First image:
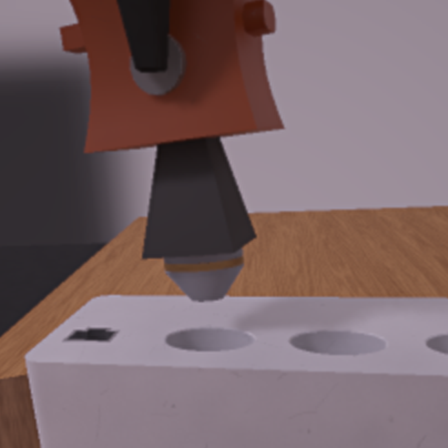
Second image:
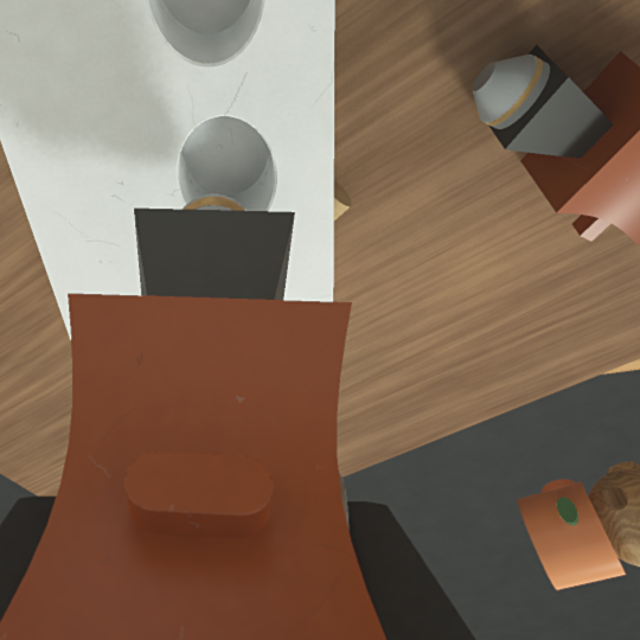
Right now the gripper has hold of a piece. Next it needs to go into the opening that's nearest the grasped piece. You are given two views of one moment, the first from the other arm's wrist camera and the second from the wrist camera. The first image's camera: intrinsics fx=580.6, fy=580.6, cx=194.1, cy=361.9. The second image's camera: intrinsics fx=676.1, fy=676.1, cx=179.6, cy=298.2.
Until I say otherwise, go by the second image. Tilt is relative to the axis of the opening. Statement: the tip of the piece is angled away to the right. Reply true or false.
true
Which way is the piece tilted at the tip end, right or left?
Right
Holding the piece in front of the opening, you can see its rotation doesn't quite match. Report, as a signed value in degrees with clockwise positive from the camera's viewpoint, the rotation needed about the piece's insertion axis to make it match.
-7 degrees
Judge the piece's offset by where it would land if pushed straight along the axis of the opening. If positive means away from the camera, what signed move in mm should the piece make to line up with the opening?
-0.7 mm
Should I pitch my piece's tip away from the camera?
Yes.
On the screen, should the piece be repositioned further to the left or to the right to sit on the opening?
It should be repositioned further to the right.
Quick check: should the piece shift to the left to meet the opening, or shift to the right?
It should shift to the right.
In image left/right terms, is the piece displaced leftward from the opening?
Yes
